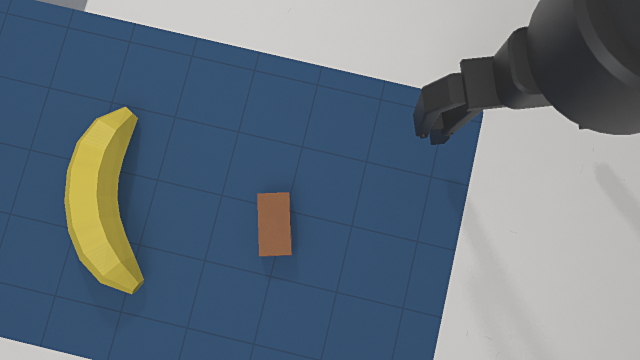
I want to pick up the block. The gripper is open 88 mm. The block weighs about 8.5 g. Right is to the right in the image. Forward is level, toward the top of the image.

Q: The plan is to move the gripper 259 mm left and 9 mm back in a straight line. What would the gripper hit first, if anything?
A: The banana
